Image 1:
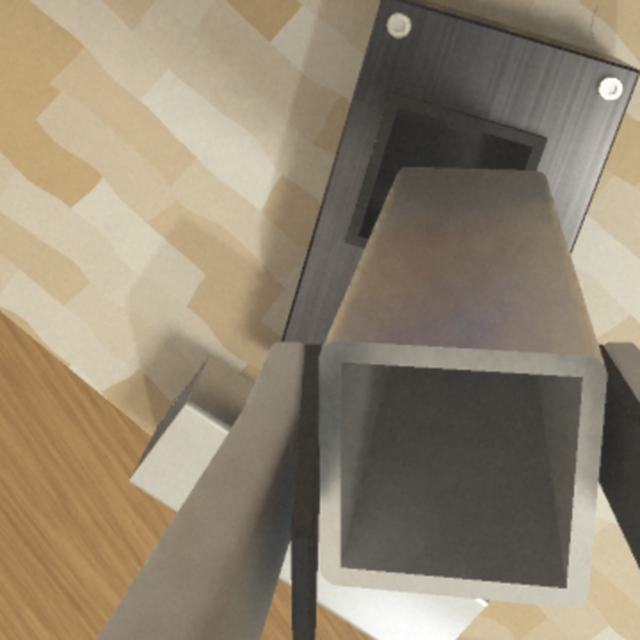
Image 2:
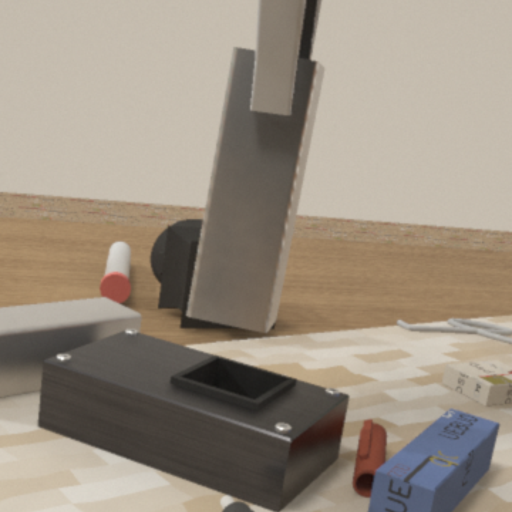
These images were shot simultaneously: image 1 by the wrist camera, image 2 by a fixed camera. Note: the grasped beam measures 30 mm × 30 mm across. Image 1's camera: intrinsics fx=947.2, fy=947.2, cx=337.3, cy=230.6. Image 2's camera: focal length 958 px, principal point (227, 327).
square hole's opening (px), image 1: (444, 192)
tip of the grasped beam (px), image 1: (468, 240)
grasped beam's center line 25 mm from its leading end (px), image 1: (466, 278)
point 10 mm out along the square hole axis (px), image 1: (446, 203)
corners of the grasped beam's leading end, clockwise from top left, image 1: (396, 166), (548, 171), (539, 314), (394, 306)
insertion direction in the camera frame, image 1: [0.06, -0.29, 0.96]
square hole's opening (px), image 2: (235, 377)
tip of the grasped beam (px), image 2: (232, 317)
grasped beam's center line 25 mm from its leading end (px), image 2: (244, 252)
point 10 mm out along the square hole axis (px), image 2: (239, 353)
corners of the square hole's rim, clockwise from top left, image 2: (179, 376), (218, 357), (288, 378), (254, 399)
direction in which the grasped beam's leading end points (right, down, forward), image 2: [-0.18, 0.96, 0.21]
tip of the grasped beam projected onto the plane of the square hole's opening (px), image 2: (223, 379)
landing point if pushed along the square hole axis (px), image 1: (461, 209)

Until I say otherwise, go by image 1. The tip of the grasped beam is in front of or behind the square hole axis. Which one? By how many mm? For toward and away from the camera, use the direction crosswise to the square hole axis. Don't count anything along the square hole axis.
behind, 5 mm

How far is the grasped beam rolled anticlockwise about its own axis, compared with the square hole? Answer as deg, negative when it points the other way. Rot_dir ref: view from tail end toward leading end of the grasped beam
16

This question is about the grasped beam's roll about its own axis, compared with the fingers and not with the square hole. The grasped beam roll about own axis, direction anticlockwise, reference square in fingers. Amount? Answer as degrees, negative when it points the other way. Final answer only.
0

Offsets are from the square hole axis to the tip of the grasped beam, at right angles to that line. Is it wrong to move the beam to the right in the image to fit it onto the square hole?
Yes

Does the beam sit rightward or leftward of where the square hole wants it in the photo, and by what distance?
Rightward, 3 mm

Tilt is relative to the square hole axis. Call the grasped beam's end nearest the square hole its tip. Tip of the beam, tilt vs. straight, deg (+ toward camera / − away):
-2°
